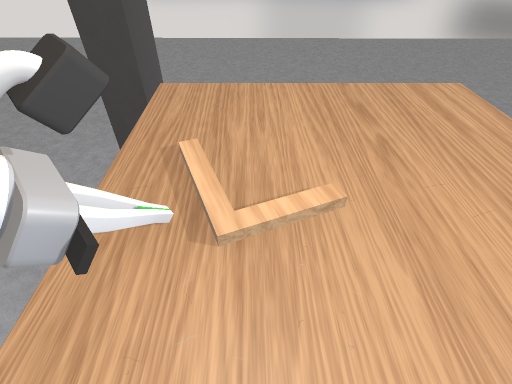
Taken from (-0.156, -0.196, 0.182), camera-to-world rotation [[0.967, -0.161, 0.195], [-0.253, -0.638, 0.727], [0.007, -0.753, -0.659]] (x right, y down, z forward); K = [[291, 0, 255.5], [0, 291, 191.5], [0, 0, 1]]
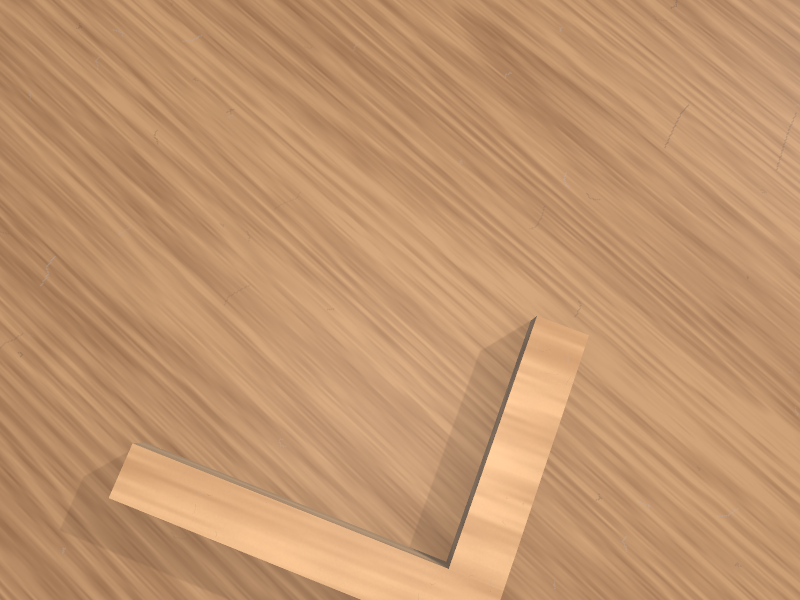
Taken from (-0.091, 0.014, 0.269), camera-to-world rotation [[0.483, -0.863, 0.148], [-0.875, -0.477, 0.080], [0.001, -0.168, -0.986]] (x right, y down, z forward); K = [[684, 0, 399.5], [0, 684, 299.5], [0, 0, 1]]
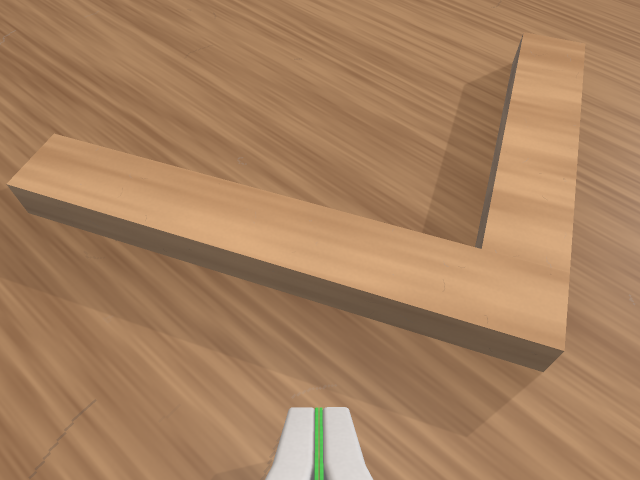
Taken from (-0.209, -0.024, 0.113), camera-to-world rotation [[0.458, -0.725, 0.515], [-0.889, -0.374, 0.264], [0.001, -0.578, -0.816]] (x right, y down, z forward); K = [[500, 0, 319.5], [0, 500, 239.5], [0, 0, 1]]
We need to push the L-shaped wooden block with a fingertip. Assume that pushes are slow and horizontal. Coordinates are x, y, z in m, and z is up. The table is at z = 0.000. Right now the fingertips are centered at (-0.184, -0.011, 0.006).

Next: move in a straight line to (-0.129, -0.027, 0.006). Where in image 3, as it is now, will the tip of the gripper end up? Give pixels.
(471, 262)

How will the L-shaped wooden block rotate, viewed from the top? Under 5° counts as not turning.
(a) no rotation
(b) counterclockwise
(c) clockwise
b
